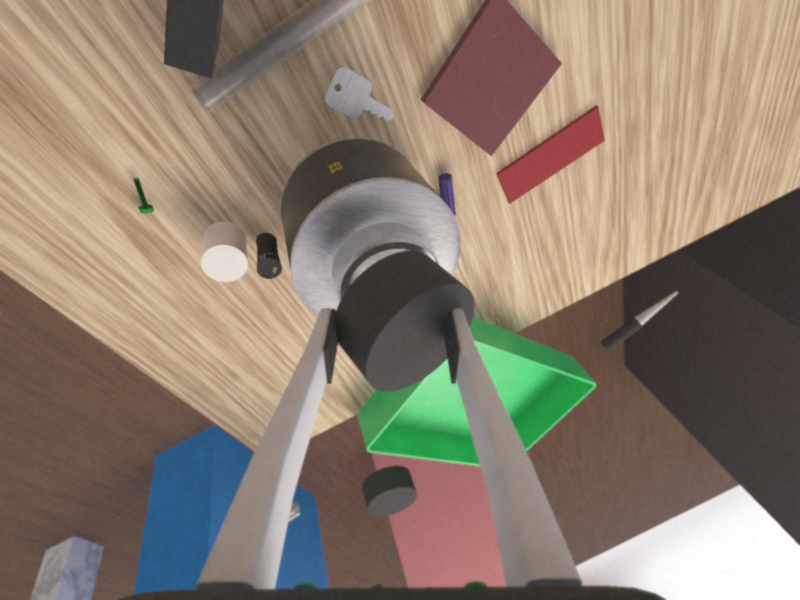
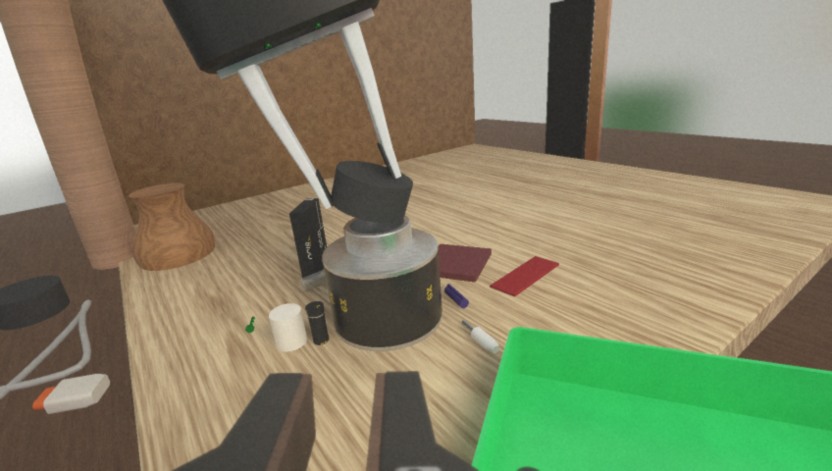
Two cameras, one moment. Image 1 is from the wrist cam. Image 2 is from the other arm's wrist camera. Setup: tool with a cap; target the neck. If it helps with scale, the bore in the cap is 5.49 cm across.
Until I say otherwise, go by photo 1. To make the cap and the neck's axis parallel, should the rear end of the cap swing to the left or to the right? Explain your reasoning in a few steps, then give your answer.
Leading end at [388, 304]
20 mm back along its center line: [413, 330]
If it were straight, that would be at [400, 332]
The difference has a component of 12.6 px to the right
At about 2.27 px/mm, that's 12.6 / 2.27 = 5.6 mm
Its rear end leans asin(5.6 / 20) = 16° that way, so its leading end points to the left
Answer: Left
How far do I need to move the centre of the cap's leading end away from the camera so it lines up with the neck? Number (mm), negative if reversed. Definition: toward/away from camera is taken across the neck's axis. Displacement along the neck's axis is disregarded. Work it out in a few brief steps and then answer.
Photo 1: leading end at [388, 304], neck at [391, 286]
Photo 2: leading end at [368, 206], neck at [377, 222]
Let g be the gap along the axis, d the offset away from photo 1's camera, and s the offset to the right in photo 1
s ≈ -4.8 mm
In photo 1 it looks 7.0 mm out along the axis: 0.63 g + 0.77 d + 0.01 s = 7.0
In photo 2 it looks 13.6 mm out along the axis: 0.94 g - 0.32 d + 0.15 s = 13.6
Solving: g = 14.4 mm, d = -2.6 mm
Answer: 2.6
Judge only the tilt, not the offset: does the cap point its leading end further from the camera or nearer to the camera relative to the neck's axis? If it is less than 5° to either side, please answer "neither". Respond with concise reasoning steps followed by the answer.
Leading end at [388, 304]
20 mm back along its center line: [413, 330]
If it were straight, that would be at [400, 332]
The difference has a component of 5.8 px further from the camera
At about 1.58 px/mm, that's 5.8 / 1.58 = 3.7 mm
Its rear end leans asin(3.7 / 20) = 11° that way, so its leading end points nearer to the camera
Answer: Nearer
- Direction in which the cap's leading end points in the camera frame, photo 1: [-0.58, -0.57, 0.58]
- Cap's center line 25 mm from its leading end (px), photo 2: [374, 176]
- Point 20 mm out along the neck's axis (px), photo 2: [374, 199]
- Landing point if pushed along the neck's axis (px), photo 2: [370, 223]
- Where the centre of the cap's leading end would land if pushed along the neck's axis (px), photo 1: [380, 287]
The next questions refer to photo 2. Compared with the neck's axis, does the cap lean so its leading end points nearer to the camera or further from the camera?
Further
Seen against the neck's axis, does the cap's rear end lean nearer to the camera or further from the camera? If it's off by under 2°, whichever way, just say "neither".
Nearer
